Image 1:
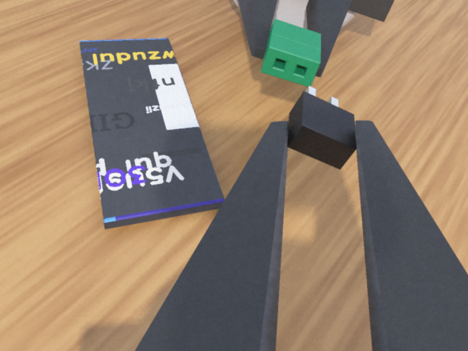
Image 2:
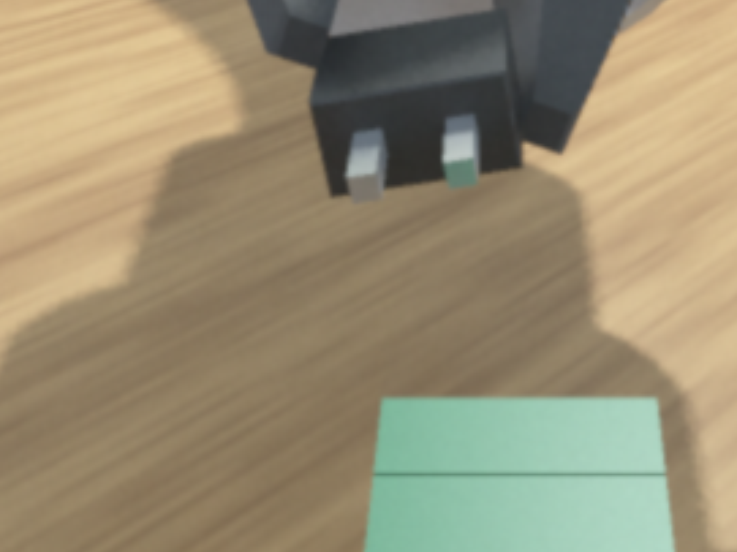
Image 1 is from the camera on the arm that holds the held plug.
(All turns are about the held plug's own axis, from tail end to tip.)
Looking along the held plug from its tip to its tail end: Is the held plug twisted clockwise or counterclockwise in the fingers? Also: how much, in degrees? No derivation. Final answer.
Counterclockwise, 30 degrees
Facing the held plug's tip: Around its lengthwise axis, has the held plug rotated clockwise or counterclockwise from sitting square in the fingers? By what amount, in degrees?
Counterclockwise, 30 degrees
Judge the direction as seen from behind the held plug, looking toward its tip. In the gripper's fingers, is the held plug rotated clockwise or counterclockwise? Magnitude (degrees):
Clockwise, 30 degrees
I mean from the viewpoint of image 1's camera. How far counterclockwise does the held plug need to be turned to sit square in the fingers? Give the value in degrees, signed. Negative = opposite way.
+30
